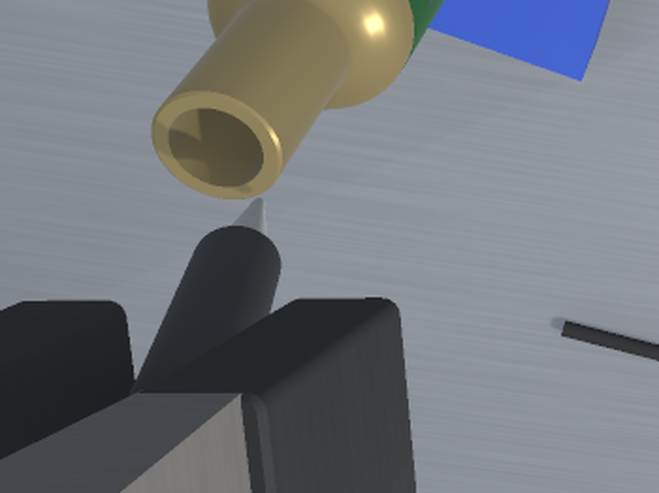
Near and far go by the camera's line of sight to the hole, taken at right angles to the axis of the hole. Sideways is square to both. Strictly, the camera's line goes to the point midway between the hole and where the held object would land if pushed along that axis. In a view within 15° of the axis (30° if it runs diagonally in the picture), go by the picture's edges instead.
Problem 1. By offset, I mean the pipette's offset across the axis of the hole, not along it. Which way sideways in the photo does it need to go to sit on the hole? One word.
left
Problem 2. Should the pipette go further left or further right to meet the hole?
left
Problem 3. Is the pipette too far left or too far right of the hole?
right
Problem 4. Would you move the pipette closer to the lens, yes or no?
Yes
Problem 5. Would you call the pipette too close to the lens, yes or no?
No
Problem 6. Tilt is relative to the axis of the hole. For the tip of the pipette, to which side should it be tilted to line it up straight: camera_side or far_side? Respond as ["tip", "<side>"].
["tip", "camera_side"]
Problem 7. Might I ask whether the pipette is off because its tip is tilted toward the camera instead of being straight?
No
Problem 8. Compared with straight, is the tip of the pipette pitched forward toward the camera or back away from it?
The tip is pitched back away from the camera.
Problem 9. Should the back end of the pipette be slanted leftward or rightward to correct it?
It should be slanted leftward.
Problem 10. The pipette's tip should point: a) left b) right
b
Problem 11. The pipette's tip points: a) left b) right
a
